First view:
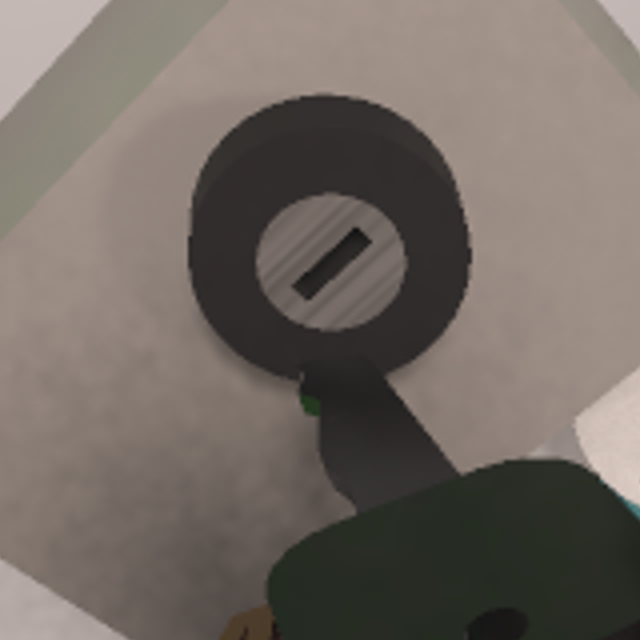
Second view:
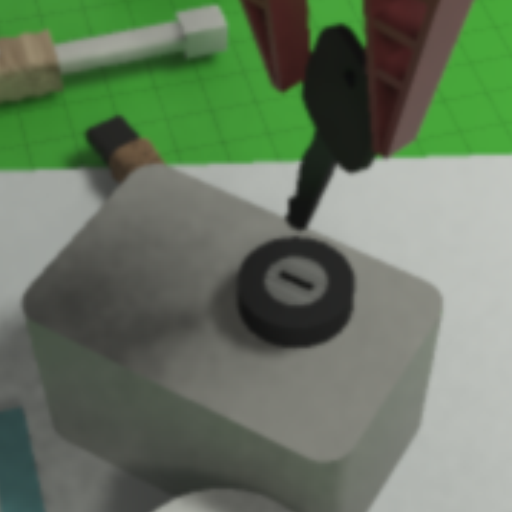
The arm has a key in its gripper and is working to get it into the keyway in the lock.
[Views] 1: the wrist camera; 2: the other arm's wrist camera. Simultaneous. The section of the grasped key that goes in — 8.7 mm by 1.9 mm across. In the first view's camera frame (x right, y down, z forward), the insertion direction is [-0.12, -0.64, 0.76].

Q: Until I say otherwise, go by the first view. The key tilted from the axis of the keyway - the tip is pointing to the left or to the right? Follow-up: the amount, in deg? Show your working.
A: Tip at (314, 368)
30 mm back along its center line: (409, 509)
If it were straight, that would be at (328, 581)
The difference has a component of 85.8 px to the right
At about 13.77 px/mm, that's 85.8 / 13.77 = 6.2 mm
Its tail end leans asin(6.2 / 30) = 12° that way, so its tip points to the left
Answer: Left, 12°

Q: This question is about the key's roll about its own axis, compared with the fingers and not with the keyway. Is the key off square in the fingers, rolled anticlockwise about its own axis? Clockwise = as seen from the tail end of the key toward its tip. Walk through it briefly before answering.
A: Across its tip, its midline runs from (300, 373) to (328, 363)
Square in the fingers, that would run from (301, 375) to (327, 360)
So it's rolled about 11° clockwise
Answer: No

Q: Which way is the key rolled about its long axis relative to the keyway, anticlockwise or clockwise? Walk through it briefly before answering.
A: Across its tip, its midline runs from (300, 373) to (328, 363)
Matched to the keyway, that would run from (304, 378) to (324, 357)
So it's rolled about 30° clockwise
Answer: Clockwise

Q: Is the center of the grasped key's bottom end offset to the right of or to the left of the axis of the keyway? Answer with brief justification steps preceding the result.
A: Tip at (314, 368), keyway at (331, 264)
Gap along the axis ≈ 18.1 mm
Pushed straight in, it lands at (308, 273)
Its miss has a component of 23.9 px to the left
Scale that way ≈ 10.08 px/mm
Offset = 23.9 / 10.08 = 2.4 mm
Answer: Left

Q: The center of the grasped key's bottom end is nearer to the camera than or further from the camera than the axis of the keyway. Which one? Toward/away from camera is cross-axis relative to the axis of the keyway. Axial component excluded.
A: Further

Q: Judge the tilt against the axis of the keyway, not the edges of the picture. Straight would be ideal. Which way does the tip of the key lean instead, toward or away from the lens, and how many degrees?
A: Away from the lens, 10°
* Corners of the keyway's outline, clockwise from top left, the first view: (290, 286), (356, 225), (373, 241), (307, 301)
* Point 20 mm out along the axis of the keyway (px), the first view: (341, 369)
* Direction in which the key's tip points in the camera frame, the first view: [-0.32, -0.46, 0.83]
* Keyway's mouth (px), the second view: (296, 281)
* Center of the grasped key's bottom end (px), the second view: (291, 221)
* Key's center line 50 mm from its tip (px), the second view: (356, 74)
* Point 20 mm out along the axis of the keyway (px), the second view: (298, 222)
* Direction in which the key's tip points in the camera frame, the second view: [-0.26, 0.39, 0.88]
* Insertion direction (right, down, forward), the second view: [-0.03, 0.53, 0.85]
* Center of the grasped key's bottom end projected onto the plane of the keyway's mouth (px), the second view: (289, 274)
